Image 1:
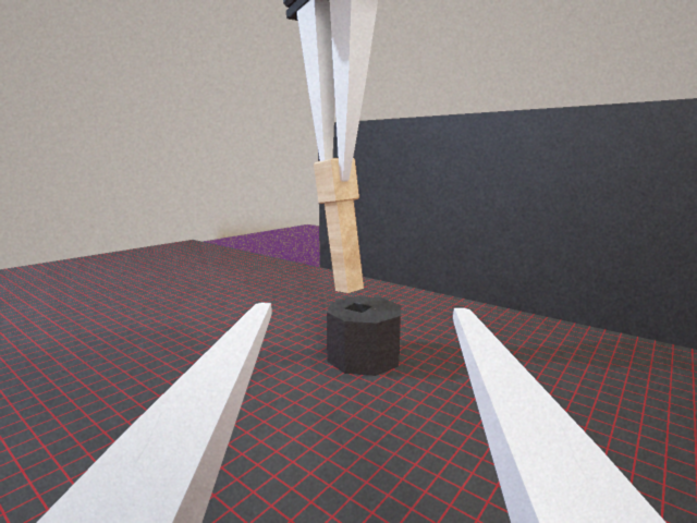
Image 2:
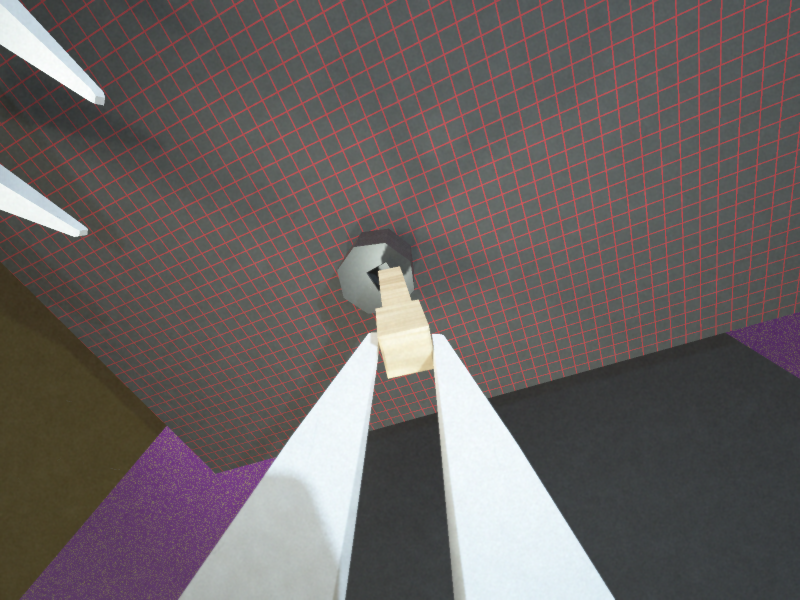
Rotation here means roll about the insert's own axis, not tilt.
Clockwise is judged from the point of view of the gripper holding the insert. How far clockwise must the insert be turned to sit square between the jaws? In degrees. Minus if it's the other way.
12

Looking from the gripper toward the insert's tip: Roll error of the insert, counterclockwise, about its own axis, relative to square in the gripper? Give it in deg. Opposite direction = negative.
12

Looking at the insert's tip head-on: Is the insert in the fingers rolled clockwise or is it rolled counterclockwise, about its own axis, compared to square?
clockwise
